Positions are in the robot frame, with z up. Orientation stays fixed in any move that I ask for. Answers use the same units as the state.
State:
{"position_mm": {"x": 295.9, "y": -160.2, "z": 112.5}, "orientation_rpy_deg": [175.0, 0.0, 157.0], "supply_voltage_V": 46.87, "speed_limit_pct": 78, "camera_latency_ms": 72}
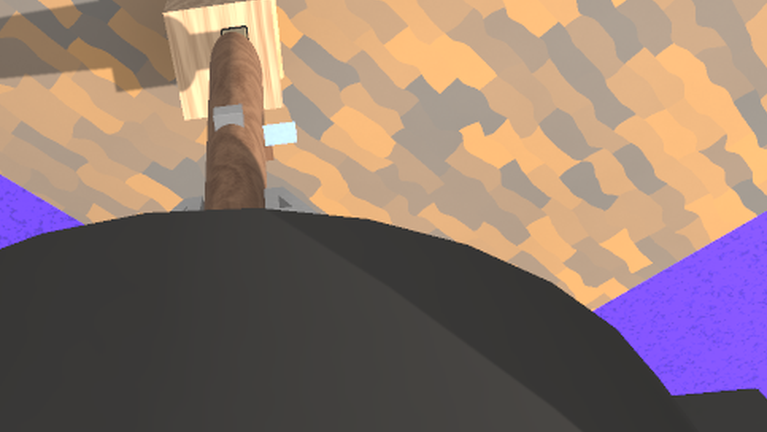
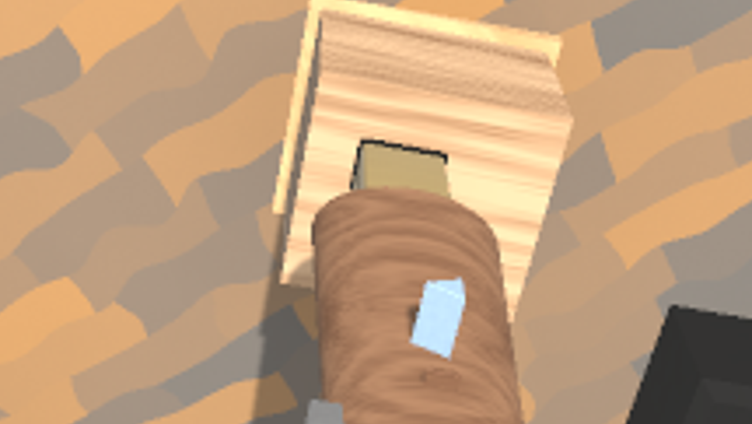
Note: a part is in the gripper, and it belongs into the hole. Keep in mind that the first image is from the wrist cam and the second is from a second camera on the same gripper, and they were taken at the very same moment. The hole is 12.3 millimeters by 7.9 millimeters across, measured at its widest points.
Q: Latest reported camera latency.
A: 72 ms
